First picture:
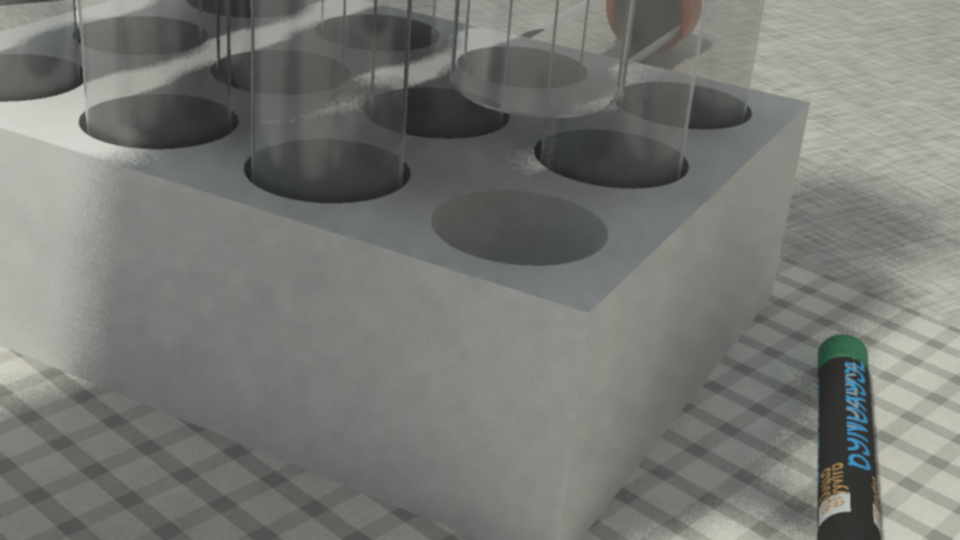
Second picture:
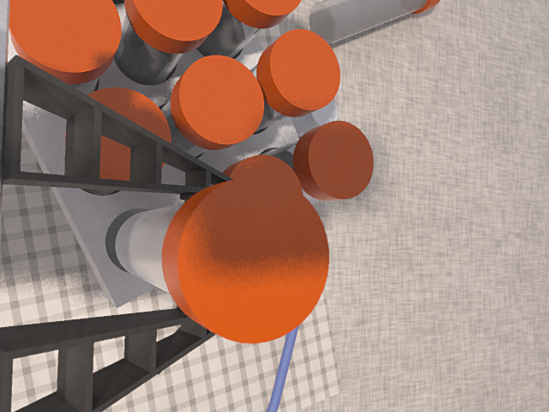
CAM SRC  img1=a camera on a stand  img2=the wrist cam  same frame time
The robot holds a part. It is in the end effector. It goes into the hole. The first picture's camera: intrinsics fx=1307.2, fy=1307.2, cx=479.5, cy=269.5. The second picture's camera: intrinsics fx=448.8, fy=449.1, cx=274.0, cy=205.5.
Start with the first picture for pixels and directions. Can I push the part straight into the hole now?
Yes. It's lined up and straight, so slide it straight in.
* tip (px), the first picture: (534, 90)
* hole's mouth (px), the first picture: (519, 225)
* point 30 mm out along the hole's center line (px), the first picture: (535, 62)
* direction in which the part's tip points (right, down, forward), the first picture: [-0.08, 0.89, 0.45]
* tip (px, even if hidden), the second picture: (150, 244)
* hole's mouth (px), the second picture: (140, 241)
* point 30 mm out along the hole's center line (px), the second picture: (153, 242)
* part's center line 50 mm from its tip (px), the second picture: (181, 248)
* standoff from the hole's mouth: 25.4 mm
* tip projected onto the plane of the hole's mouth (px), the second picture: (139, 243)
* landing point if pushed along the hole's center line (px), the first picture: (521, 228)
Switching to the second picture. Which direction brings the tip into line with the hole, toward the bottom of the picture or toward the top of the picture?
up
